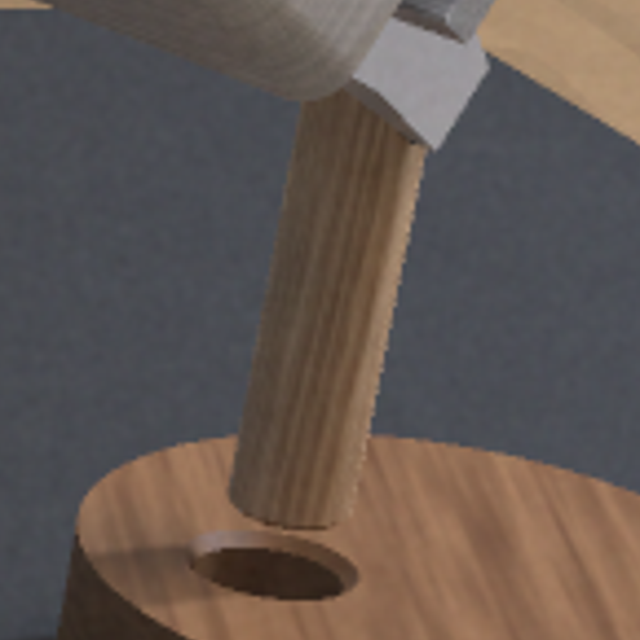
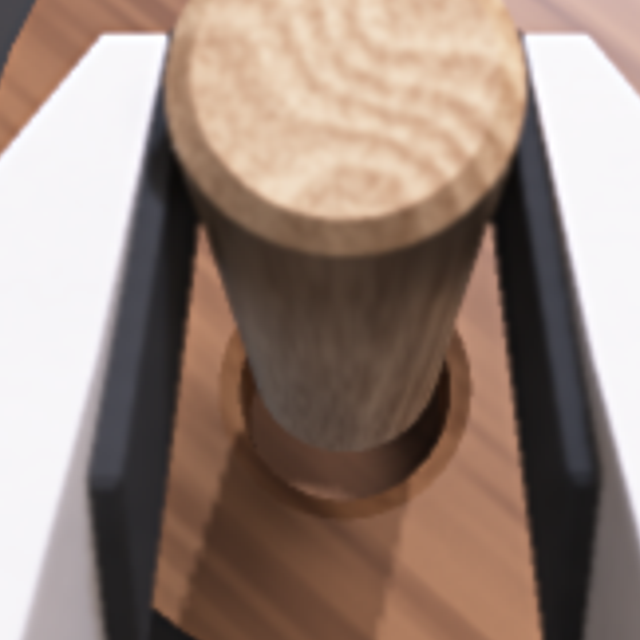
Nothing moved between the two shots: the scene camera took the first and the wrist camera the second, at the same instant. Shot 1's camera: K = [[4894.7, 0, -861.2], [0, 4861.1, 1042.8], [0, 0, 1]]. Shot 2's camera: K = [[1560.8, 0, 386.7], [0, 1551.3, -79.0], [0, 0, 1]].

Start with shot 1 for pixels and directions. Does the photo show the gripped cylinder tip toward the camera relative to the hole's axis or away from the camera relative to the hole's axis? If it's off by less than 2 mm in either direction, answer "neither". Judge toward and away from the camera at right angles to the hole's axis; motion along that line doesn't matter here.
neither
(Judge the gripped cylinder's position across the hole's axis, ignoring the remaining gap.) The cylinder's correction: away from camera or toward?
Toward the camera.
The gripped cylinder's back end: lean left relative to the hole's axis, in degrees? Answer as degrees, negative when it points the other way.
0
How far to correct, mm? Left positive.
0.8 mm
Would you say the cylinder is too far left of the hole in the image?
No
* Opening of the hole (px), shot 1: (270, 564)
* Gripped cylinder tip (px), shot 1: (287, 510)
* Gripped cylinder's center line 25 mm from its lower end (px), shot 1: (324, 324)
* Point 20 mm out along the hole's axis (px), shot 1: (299, 417)
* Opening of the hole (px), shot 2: (345, 385)
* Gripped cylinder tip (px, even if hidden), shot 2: (346, 357)
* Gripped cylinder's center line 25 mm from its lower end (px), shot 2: (346, 295)
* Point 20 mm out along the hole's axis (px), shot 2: (345, 345)
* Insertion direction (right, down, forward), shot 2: [-0.02, 0.43, 0.90]
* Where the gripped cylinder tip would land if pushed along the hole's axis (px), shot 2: (346, 371)
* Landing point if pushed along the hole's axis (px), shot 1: (277, 563)
